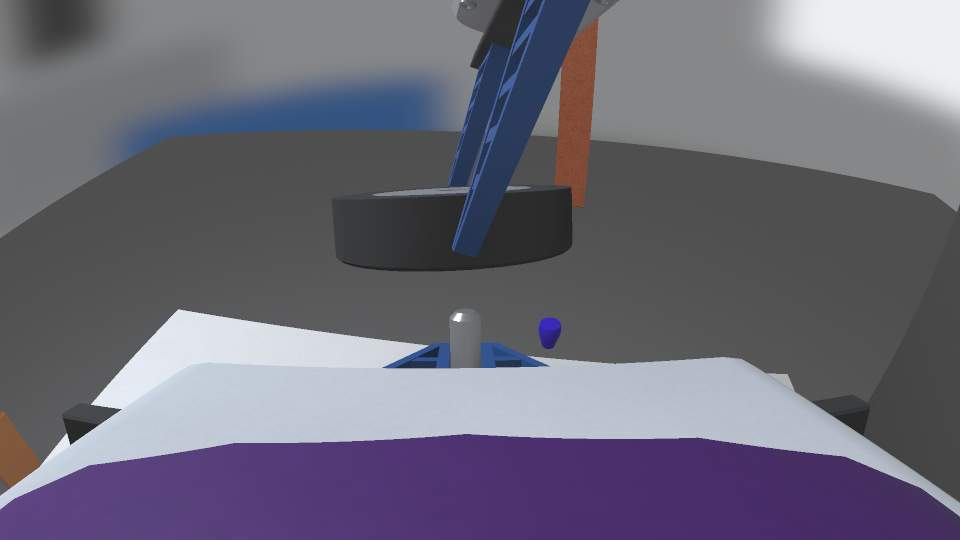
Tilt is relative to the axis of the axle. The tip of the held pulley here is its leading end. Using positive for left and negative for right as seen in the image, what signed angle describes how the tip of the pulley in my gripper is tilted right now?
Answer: -2°
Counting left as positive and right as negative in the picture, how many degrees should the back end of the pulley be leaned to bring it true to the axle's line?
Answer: -2°
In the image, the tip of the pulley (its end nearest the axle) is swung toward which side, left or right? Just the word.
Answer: right
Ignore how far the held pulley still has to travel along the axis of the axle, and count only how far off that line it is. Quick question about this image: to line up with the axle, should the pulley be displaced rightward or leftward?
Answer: It should be displaced rightward.
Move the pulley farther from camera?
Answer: No
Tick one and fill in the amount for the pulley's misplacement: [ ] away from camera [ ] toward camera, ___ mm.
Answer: Away from camera, 8.3 mm
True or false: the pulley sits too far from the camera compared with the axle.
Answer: True
